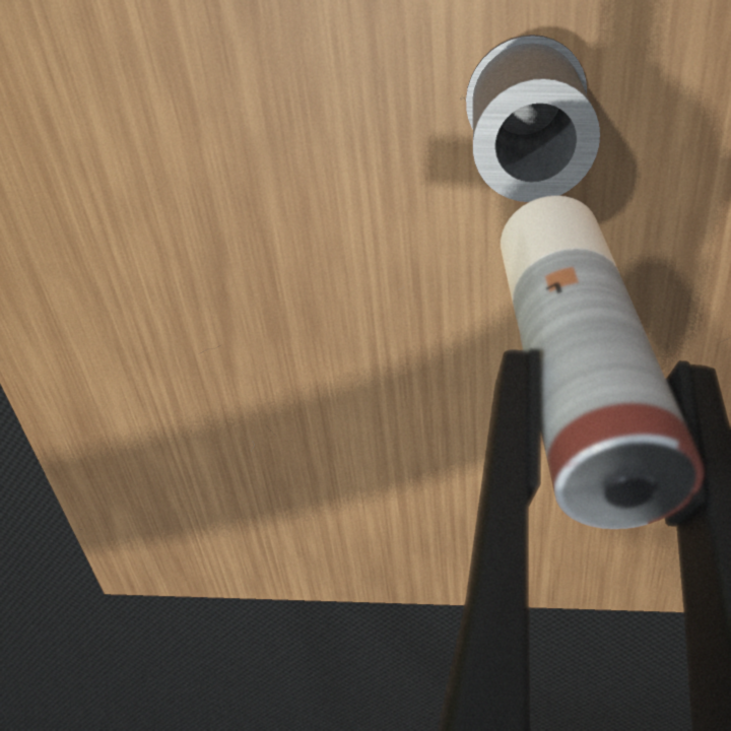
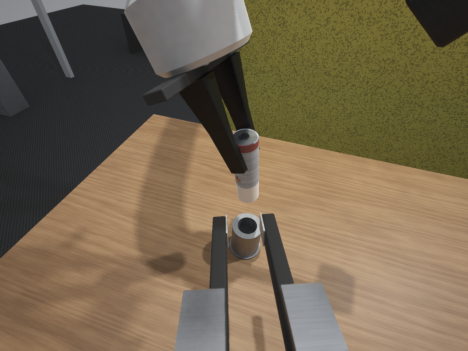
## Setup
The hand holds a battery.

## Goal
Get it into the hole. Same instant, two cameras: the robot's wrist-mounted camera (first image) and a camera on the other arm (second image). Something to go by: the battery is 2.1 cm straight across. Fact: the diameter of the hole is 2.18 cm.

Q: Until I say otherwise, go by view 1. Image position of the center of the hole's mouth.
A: (535, 143)

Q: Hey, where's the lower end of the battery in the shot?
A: (548, 238)

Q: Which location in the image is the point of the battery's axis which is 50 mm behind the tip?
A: (598, 393)

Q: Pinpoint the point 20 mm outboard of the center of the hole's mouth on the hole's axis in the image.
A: (541, 170)

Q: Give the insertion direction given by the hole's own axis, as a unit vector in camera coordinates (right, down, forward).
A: [0.12, -0.58, 0.81]

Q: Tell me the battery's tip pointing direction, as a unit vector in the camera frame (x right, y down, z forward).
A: [0.03, -0.65, 0.76]

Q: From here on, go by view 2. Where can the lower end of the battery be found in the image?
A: (247, 194)

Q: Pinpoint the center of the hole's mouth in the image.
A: (247, 225)

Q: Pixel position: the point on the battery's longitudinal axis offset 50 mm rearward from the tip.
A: (245, 156)

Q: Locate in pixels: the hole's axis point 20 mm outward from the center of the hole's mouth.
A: (248, 214)

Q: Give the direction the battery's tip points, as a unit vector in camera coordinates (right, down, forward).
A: [0.08, 0.67, 0.74]

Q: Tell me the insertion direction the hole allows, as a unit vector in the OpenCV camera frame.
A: [-0.03, 0.70, 0.71]

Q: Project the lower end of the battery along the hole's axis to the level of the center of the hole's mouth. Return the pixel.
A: (244, 223)

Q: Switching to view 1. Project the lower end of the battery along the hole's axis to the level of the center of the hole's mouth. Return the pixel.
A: (532, 157)

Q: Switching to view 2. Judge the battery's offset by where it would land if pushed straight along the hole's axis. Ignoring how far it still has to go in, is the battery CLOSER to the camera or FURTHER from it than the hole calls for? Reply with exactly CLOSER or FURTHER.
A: FURTHER

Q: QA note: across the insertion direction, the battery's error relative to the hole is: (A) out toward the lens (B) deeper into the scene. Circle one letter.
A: B

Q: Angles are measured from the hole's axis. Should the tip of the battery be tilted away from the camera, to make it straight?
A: No

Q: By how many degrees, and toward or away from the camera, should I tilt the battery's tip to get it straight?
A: 4 degrees, toward the camera.

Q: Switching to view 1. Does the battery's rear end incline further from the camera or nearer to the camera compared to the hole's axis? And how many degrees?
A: Further, 6°

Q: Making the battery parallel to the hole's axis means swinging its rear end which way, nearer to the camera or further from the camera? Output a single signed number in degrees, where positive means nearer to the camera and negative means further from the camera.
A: 6
